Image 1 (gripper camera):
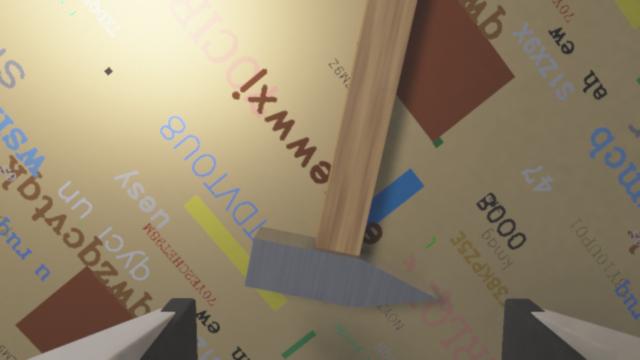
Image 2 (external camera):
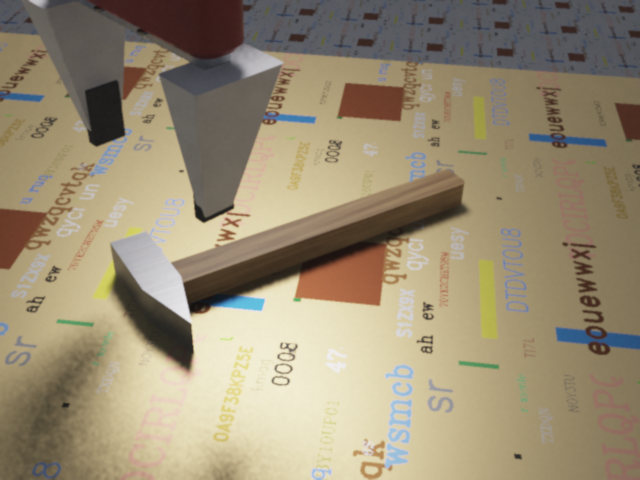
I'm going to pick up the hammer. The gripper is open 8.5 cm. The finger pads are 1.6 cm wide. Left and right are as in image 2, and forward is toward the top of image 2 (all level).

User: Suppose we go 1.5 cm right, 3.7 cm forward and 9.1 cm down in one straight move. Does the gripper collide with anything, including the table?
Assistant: Yes
